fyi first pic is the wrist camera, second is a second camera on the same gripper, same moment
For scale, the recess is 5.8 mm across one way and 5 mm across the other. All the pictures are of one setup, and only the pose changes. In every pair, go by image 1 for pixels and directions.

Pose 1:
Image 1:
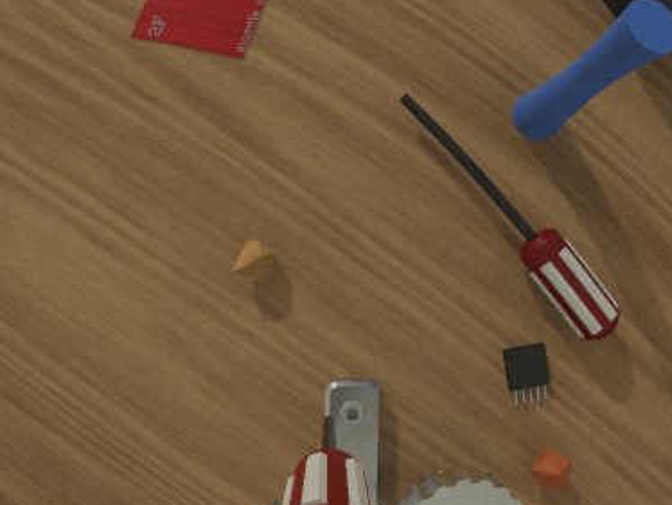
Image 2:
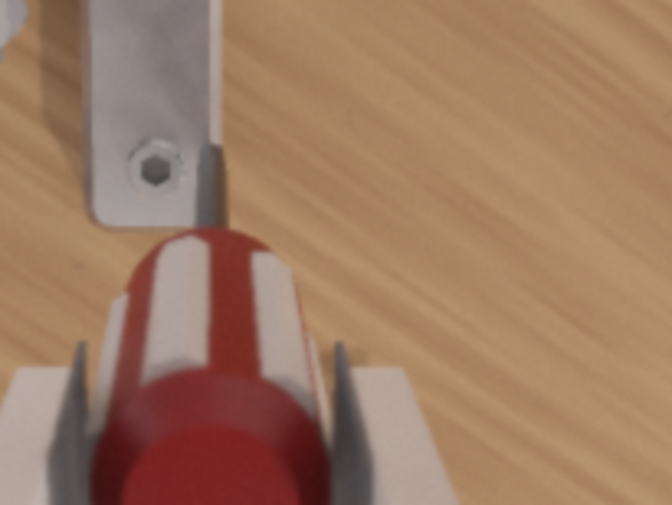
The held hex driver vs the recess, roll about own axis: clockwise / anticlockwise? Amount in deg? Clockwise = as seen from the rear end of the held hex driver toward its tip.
Anticlockwise, 11°

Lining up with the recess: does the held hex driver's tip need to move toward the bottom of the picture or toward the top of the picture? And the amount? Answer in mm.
Up, 2.5 mm

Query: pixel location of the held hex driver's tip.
x=329, y=420

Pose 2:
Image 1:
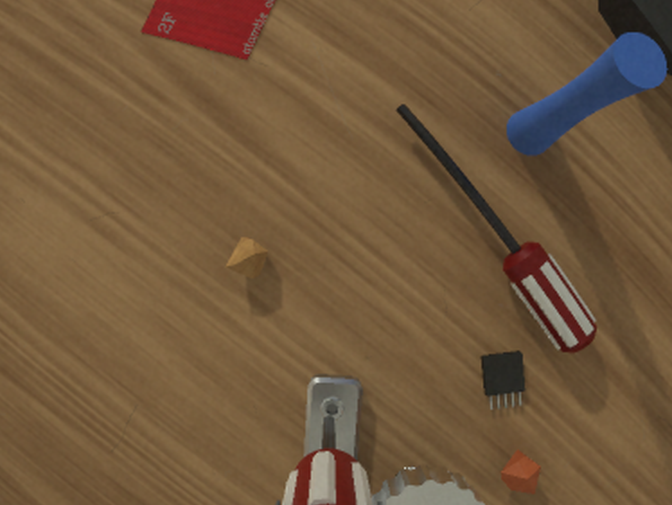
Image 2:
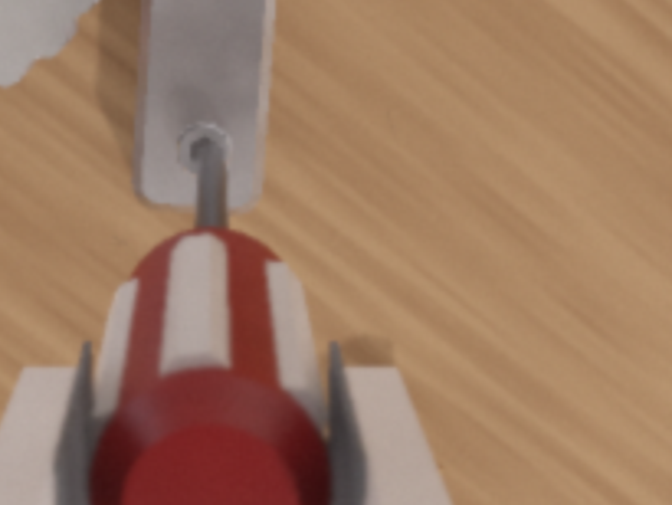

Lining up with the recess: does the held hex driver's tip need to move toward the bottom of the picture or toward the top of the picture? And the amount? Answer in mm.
Up, 1.7 mm

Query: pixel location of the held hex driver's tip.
x=329, y=420

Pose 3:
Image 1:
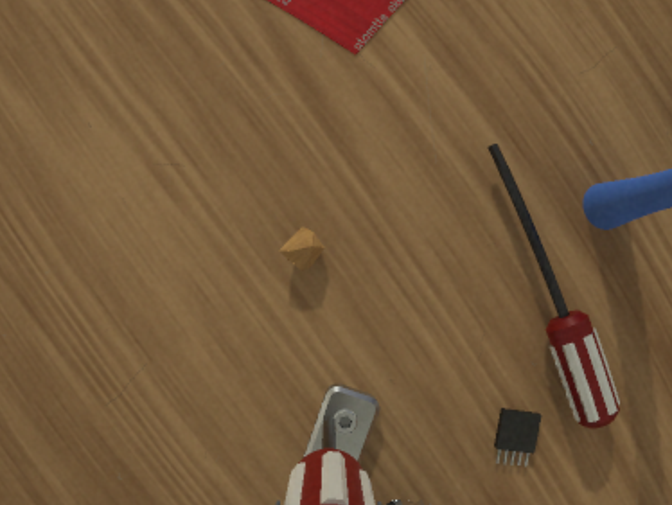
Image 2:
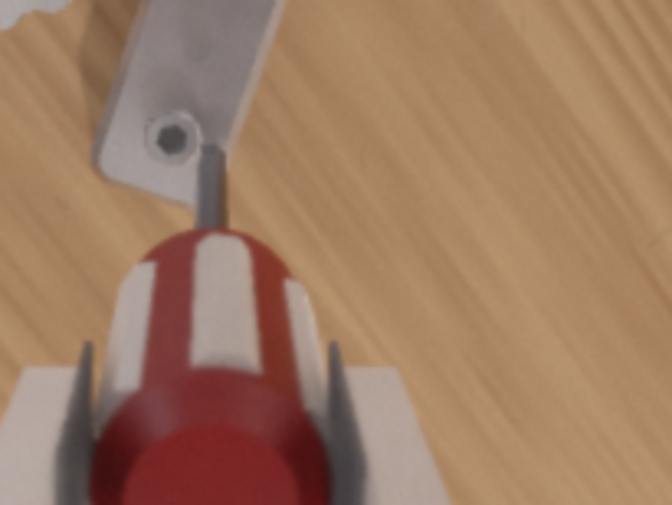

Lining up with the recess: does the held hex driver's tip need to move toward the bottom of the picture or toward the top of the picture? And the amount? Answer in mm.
Down, 1.8 mm

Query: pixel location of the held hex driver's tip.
x=329, y=420

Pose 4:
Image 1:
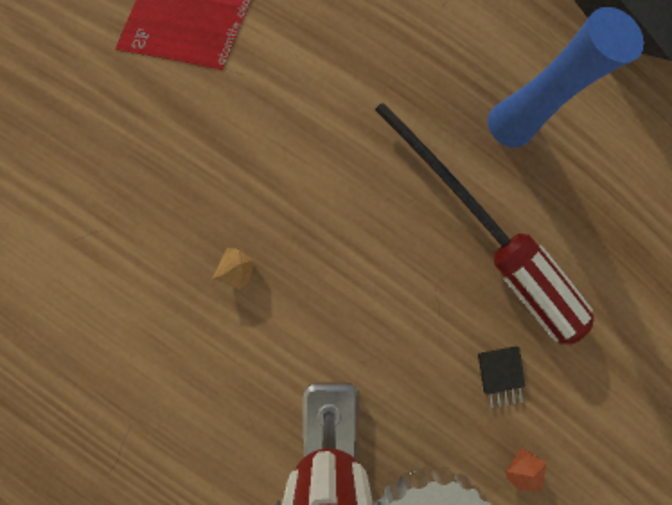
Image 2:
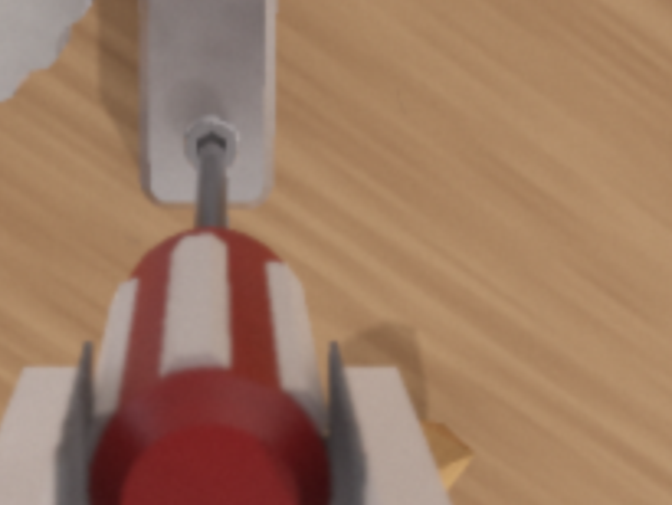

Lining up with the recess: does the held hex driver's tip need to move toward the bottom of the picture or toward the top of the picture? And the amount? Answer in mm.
0.0 mm

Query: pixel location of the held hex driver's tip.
x=329, y=420
